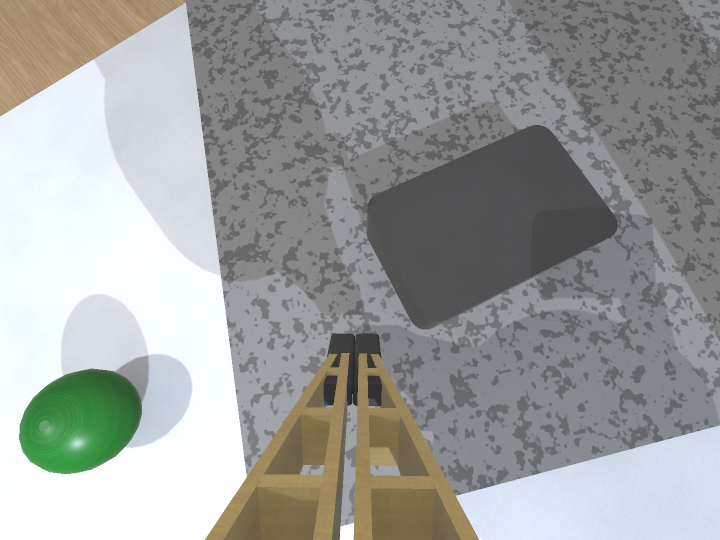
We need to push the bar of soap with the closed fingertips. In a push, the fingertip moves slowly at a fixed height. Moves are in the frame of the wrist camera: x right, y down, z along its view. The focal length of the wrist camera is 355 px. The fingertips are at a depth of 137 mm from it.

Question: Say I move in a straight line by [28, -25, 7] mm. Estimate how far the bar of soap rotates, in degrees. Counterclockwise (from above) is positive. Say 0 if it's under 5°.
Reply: 0

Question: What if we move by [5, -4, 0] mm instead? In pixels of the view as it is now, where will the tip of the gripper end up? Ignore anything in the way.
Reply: [367, 333]
